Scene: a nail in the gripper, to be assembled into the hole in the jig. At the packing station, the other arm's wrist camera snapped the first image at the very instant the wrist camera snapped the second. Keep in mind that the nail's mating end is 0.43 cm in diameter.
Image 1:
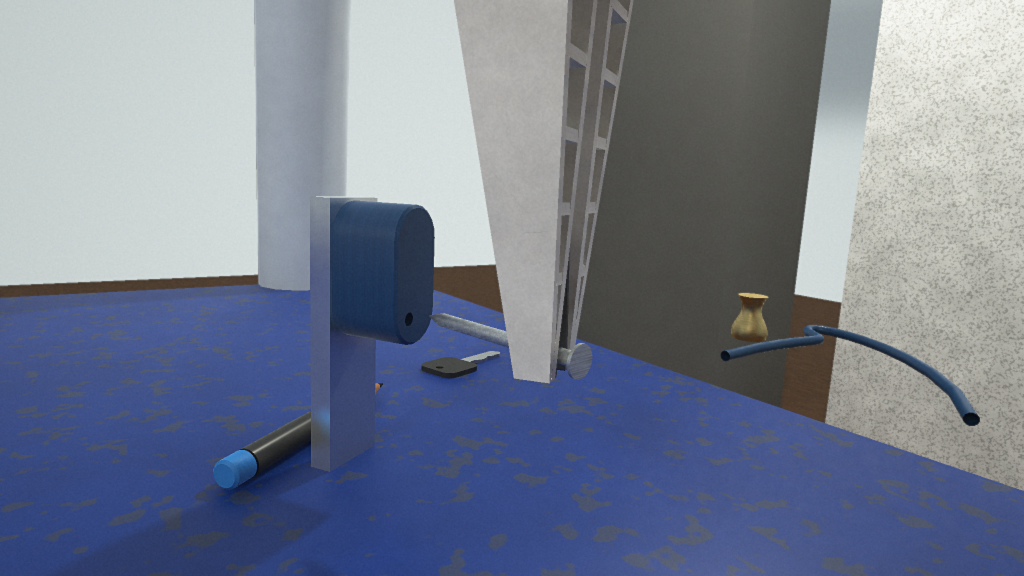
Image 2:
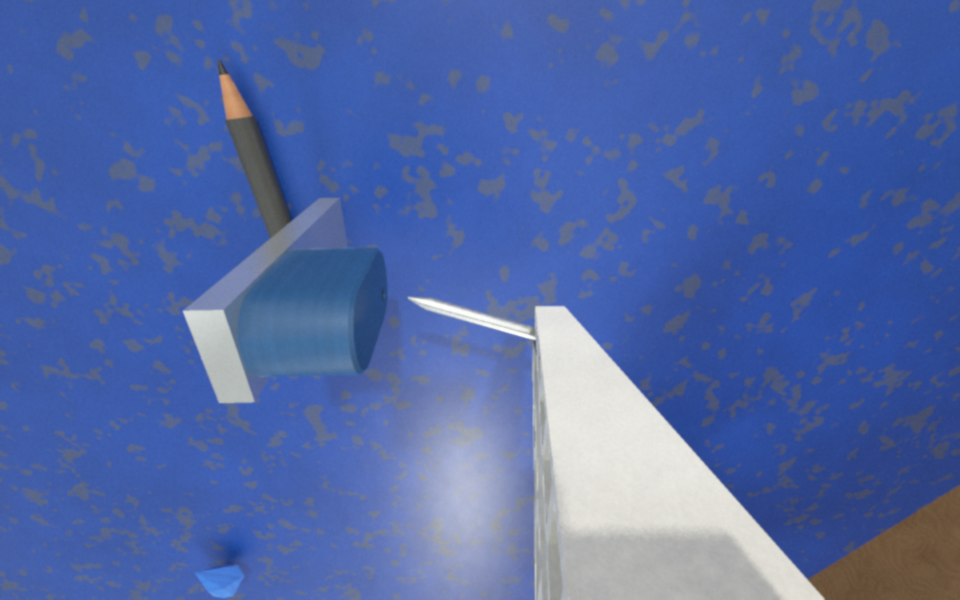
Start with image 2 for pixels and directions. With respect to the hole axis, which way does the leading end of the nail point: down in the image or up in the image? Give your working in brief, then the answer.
Leading end at (408, 297)
30 mm back along its center line: (496, 323)
If it were straight, that would be at (503, 295)
The difference has a component of 27.6 px down in the image
At about 3.1 px/mm, that's 27.6 / 3.1 = 8.9 mm
Its tail end leans asin(8.9 / 30) = 17° that way, so its leading end points up in the image
Final answer: Up

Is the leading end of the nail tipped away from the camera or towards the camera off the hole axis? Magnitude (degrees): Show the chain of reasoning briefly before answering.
If it were straight, the nail would be seen about 82° from end-on
It's seen about 92° from end-on
Its tail end leans 92 - 82 = 10° away from the camera, so its leading end points towards the camera
Final answer: 10° towards

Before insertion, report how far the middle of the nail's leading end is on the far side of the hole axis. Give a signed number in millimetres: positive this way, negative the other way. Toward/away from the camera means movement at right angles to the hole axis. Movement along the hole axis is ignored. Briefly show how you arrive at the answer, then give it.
Image 2: leading end at (408, 297), hole at (383, 294)
Image 1: leading end at (429, 316), hole at (409, 319)
Let g be the gap along the axis, d the offset away from image 2's camera, and s the offset downward in image 2
s ≈ 1.1 mm
In image 2 it looks 7.5 mm out along the axis: 0.98 g + 0.19 d = 7.5
In image 1 it looks -2.1 mm across the axis (down is positive): 0.98 d - 0.21 s = -2.1
Solving: g = 8.0 mm, d = -1.9 mm
Final answer: -1.9
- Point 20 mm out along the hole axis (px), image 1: (462, 327)
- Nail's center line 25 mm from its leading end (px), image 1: (482, 332)
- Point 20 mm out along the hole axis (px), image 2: (446, 293)
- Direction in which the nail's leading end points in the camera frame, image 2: [-0.94, -0.28, -0.21]
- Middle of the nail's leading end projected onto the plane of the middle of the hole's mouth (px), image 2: (382, 298)
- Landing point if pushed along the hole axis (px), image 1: (409, 313)

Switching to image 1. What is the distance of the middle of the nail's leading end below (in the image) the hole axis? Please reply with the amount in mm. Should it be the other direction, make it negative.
-2.1

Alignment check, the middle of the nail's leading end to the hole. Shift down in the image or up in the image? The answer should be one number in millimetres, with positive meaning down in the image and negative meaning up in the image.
2.1
